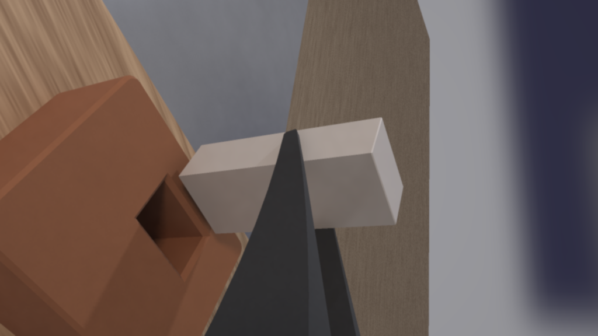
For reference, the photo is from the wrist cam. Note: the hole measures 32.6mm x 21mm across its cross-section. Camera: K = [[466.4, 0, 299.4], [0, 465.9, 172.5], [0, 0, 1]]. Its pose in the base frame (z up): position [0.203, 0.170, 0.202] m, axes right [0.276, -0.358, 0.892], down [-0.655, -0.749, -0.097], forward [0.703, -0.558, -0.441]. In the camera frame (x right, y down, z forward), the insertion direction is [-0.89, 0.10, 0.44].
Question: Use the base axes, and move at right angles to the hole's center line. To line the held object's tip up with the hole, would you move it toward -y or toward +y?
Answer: -y

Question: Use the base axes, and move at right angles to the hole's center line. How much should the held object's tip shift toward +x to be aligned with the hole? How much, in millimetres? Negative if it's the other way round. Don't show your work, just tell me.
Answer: -19.8

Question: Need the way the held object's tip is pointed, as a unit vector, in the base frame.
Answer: [0.00, 0.00, -1.00]

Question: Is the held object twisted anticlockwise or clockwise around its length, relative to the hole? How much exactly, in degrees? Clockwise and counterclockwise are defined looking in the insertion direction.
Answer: Clockwise, 0.9°

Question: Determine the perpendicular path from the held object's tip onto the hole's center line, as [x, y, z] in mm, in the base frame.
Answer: [-19.8, -1.5, 0.0]

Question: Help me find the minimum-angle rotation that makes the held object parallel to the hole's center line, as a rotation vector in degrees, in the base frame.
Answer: [0, 0, 0]

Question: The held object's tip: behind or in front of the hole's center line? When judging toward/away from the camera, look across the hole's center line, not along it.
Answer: Behind

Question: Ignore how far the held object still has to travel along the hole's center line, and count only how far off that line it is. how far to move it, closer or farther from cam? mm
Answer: closer, 13.7 mm

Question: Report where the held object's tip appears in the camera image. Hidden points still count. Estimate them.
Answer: [207, 189]

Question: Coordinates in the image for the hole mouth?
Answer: [176, 228]

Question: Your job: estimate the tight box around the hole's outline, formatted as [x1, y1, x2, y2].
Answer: [139, 179, 206, 275]

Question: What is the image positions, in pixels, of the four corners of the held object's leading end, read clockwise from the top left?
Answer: [200, 145], [233, 201], [214, 233], [177, 176]

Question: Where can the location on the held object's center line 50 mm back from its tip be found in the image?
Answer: [316, 178]

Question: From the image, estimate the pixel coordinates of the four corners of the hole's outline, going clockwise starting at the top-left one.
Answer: [167, 179], [206, 236], [184, 275], [139, 218]

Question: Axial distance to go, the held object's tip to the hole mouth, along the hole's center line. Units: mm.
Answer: 6.3 mm

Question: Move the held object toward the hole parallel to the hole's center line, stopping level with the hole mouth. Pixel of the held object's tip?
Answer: [195, 191]

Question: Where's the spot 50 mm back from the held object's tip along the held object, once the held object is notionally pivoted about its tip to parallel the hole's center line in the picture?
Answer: [316, 178]
